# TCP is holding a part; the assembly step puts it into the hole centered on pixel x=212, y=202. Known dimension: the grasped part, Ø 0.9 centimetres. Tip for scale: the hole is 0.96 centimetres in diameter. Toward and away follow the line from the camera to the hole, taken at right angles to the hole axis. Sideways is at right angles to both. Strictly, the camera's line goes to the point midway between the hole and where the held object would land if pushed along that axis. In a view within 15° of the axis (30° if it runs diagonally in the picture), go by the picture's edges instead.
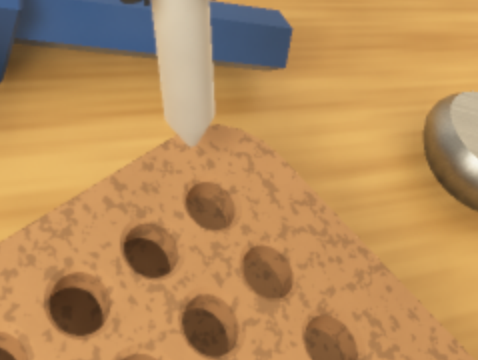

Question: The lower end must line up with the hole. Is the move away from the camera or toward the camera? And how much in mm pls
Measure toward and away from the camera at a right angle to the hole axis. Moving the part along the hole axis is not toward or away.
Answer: toward, 3.2 mm
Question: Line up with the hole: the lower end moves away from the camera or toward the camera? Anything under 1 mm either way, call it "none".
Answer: toward
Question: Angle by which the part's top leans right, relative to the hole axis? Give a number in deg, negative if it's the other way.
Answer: -20
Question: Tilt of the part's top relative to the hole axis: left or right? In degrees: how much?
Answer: left, 20 degrees
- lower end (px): (192, 141)
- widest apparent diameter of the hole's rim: 53 px
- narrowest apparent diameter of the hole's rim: 43 px
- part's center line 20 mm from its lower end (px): (185, 63)
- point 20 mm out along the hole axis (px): (252, 136)
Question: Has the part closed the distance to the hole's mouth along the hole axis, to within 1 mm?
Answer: no
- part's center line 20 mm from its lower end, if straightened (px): (230, 69)
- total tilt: 22 degrees
